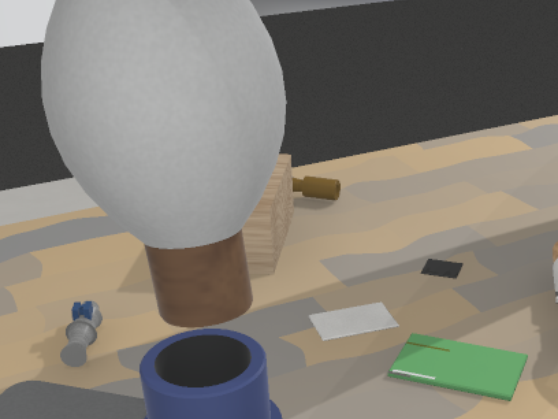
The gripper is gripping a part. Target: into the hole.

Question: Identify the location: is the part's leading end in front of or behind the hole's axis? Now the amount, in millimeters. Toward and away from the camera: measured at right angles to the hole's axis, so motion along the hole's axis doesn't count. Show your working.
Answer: Tip at (207, 309), hole at (203, 359)
Gap along the axis ≈ 10.6 mm
Pushed straight in, it lands at (213, 364)
Its miss has a component of 5.7 px toward the viewer
Scale that way ≈ 3.25 px/mm
Offset = 5.7 / 3.25 = 1.8 mm
Answer: in front, 1.8 mm
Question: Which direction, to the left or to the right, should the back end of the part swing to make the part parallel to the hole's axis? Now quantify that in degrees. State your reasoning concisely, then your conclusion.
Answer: Tip at (207, 309)
30 mm back along its center line: (171, 118)
If it were straight, that would be at (185, 124)
The difference has a component of 13.5 px to the left
At about 7.13 px/mm, that's 13.5 / 7.13 = 1.9 mm
Its back end leans asin(1.9 / 30) = 4° that way, so its tip points to the right
Answer: right, 4°
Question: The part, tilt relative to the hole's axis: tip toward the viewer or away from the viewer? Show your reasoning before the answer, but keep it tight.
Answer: If it were straight, the part would be seen about 60° from end-on
It's seen about 68° from end-on
Its back end leans 68 - 60 = 8° away from the viewer, so its tip points toward the viewer
Answer: toward
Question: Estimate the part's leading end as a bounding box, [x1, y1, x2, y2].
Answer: [162, 291, 251, 327]
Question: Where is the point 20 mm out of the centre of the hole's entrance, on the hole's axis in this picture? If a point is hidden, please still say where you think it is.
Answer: (189, 252)
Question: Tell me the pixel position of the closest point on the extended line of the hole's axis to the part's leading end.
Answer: (196, 304)
